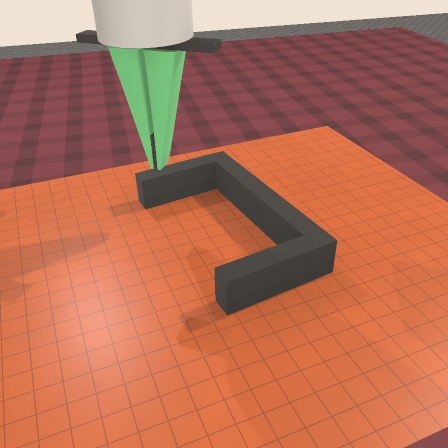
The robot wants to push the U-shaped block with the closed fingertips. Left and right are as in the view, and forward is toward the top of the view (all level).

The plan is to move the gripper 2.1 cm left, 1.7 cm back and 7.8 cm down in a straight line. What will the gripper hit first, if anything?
The table
